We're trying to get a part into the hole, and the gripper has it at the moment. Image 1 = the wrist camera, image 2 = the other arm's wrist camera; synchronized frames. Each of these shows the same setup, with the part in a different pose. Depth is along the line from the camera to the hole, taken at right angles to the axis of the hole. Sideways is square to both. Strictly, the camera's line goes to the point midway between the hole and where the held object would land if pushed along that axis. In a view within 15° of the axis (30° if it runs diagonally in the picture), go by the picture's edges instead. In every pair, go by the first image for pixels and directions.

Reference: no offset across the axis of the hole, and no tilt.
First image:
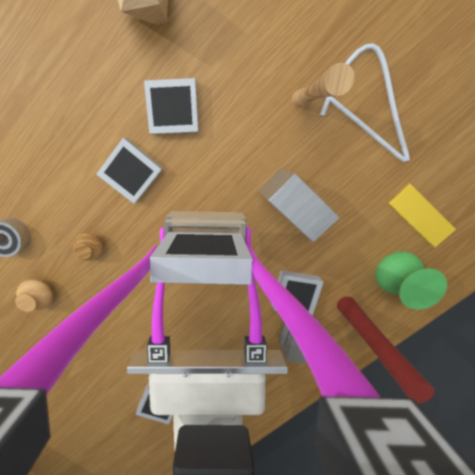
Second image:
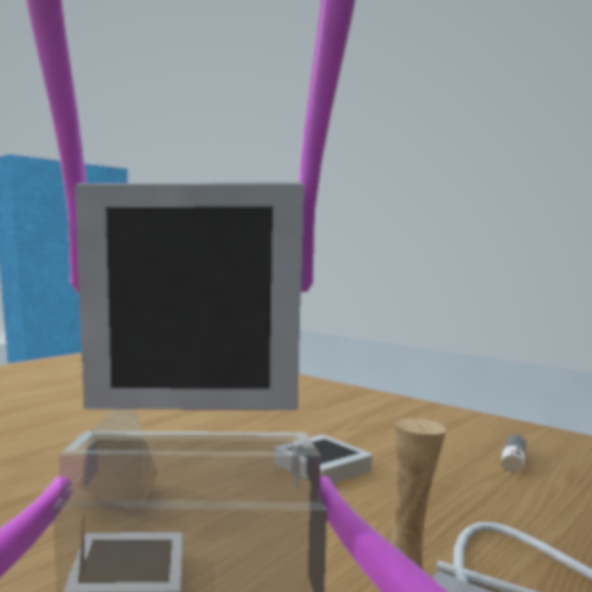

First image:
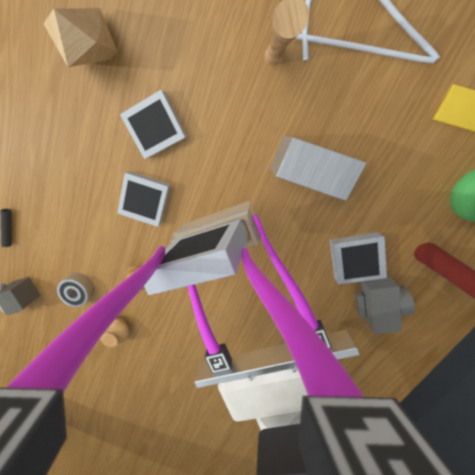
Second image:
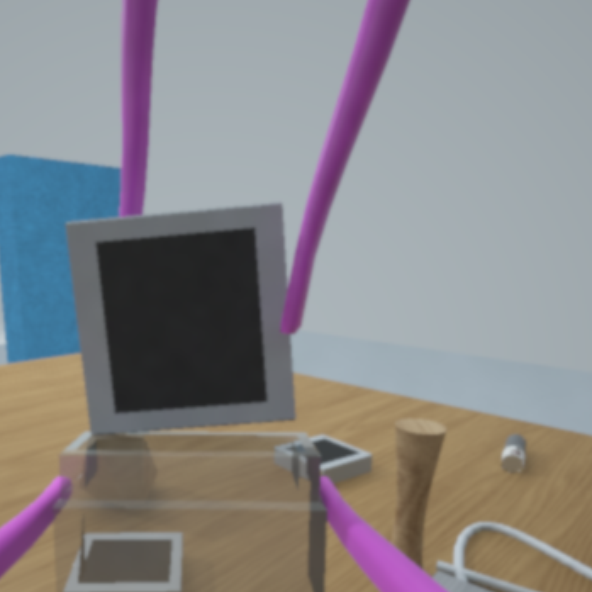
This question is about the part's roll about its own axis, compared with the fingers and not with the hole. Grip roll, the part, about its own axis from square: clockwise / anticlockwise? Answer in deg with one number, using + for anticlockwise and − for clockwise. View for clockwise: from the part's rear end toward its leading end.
23.2

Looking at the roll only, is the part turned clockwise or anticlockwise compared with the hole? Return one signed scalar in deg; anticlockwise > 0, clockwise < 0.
-0.3

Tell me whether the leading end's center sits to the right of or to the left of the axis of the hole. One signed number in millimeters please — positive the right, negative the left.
-3.1

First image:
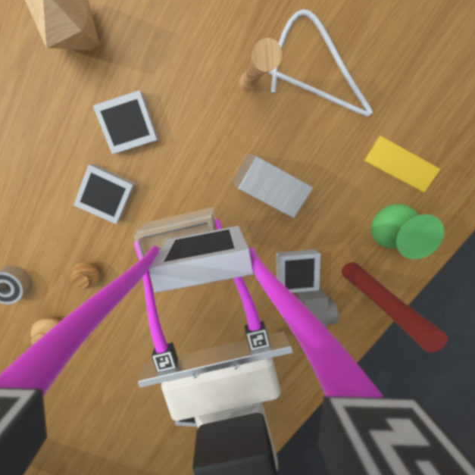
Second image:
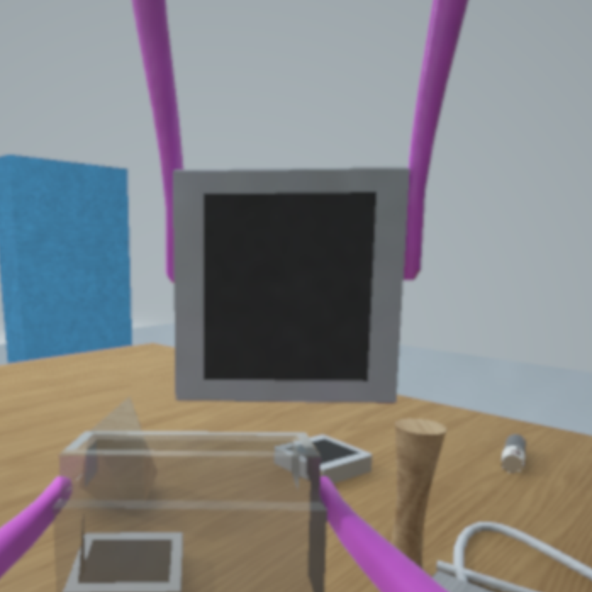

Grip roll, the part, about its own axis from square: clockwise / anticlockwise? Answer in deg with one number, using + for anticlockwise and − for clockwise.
12.4

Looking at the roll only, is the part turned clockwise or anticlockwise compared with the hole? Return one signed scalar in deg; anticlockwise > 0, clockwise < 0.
-1.9

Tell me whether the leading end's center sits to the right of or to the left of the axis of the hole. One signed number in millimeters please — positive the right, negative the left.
19.3

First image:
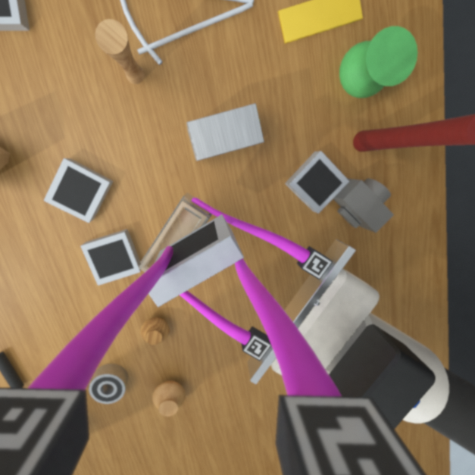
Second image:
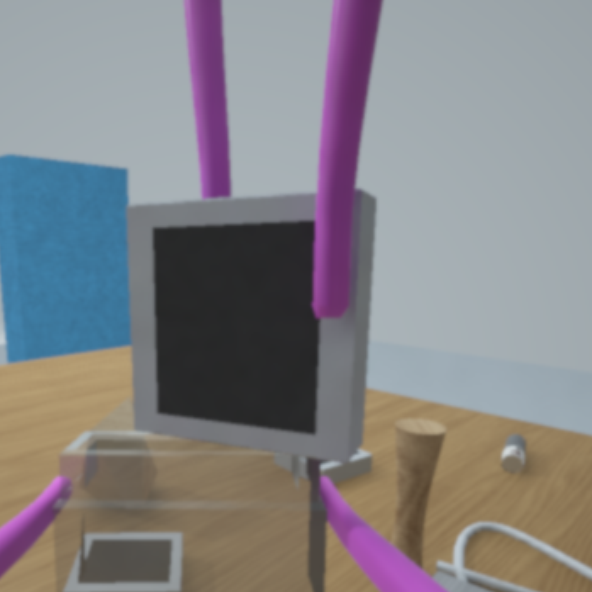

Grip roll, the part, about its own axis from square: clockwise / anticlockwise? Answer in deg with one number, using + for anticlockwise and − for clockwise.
31.9

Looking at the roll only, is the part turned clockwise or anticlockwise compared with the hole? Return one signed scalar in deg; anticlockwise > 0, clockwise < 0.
-25.6

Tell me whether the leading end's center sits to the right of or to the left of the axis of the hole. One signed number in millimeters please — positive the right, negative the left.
13.7

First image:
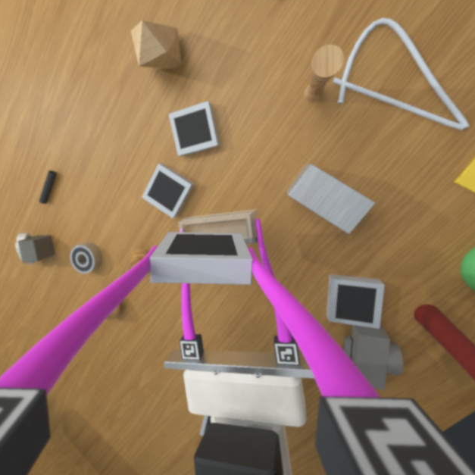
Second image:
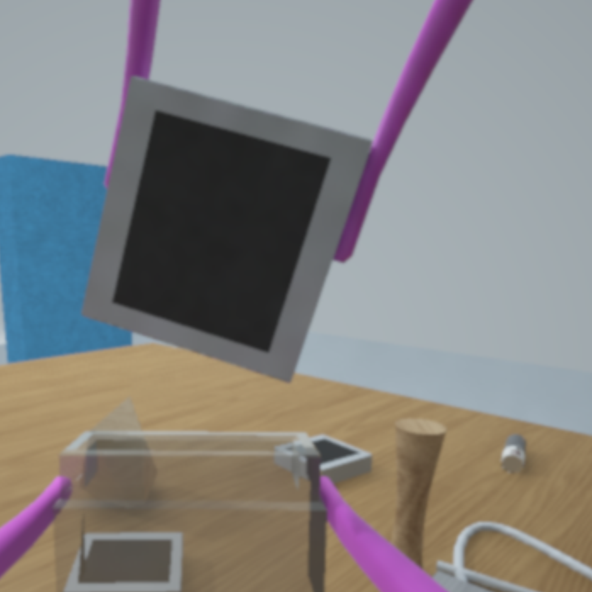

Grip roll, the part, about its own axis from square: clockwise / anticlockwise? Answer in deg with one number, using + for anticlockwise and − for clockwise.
0.0

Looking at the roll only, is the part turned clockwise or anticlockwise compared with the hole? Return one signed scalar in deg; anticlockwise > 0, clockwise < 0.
-9.3

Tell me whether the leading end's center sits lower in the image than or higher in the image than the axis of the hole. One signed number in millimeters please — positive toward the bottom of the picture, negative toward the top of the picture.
3.0
